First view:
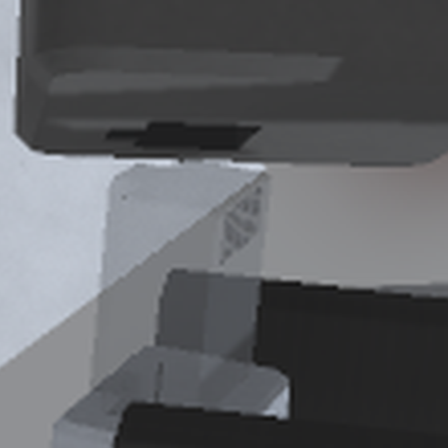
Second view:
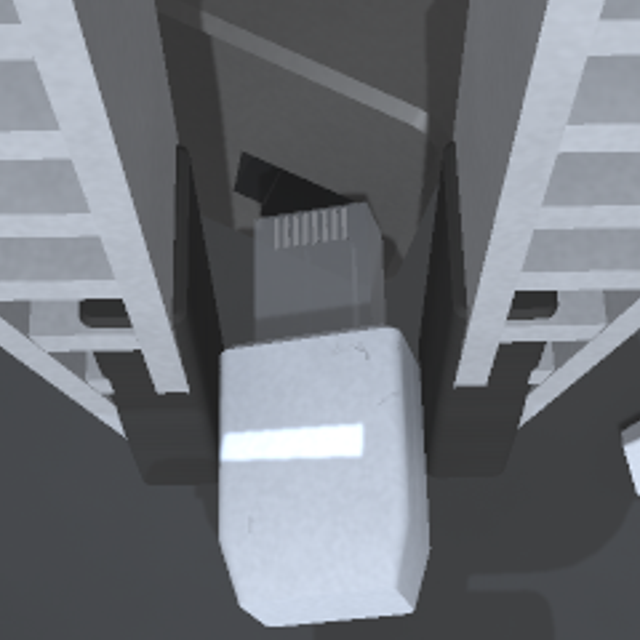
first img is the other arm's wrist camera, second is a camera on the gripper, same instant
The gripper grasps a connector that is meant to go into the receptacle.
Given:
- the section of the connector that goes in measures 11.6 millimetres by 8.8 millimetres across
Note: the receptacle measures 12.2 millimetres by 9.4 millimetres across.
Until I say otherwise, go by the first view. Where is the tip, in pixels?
[199, 183]

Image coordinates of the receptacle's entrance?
[195, 137]

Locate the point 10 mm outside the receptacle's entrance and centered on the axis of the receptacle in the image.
[190, 290]

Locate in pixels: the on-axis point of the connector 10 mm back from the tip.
[184, 325]

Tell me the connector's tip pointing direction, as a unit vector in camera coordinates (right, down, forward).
[0.11, -0.98, -0.14]

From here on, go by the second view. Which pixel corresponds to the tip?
[318, 225]

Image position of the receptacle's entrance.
[292, 195]

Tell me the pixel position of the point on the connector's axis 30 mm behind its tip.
[325, 503]

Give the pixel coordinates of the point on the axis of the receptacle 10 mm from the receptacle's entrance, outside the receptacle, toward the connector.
[255, 270]

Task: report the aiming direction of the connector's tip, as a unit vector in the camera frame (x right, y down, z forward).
[-0.04, -0.92, 0.38]

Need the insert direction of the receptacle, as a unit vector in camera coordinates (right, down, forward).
[0.33, -0.82, 0.46]

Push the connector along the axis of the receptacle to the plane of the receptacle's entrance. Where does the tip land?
[328, 206]

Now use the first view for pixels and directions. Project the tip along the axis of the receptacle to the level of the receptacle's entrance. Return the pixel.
[200, 145]

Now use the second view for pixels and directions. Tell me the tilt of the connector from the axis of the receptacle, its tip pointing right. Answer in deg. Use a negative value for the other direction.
-23

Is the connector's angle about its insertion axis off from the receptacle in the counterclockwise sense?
Yes.

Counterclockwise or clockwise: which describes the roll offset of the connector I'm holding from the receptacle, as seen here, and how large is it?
Counterclockwise, 25°.

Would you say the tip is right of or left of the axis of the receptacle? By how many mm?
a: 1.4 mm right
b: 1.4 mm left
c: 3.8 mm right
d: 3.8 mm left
c

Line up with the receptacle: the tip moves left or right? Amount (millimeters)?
Left, 3.8 mm

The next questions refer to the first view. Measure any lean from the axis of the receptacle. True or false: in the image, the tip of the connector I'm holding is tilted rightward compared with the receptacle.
True

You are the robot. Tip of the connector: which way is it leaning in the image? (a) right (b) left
a
